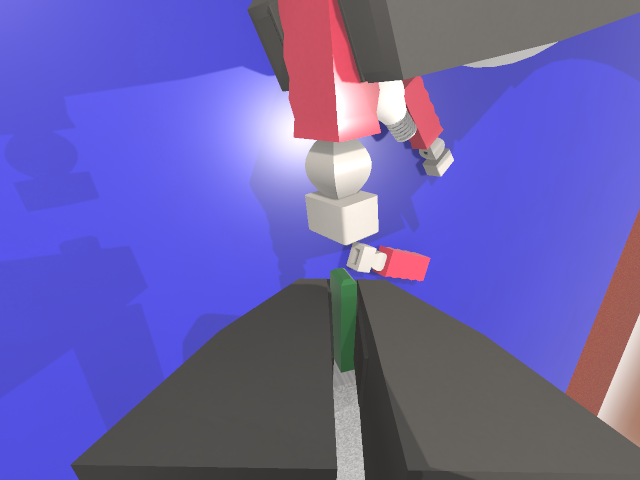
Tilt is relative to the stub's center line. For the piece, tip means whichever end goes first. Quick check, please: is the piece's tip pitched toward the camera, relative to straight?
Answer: No
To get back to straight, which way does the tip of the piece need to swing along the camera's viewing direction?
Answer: Toward the camera
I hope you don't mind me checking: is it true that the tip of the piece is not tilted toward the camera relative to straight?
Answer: Yes
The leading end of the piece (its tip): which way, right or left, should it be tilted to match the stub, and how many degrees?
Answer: Left, 4.4°
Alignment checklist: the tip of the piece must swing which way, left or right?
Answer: left
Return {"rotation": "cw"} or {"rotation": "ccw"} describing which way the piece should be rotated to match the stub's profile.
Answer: {"rotation": "cw"}
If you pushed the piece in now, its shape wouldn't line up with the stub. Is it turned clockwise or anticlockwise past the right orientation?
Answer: It's turned anticlockwise past it.
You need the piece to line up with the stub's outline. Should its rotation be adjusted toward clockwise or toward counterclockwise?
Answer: It should be adjusted toward clockwise.
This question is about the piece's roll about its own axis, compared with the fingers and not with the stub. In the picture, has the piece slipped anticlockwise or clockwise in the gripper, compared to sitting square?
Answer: clockwise
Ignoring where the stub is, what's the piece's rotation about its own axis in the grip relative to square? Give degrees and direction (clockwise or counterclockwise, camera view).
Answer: 6.6° clockwise
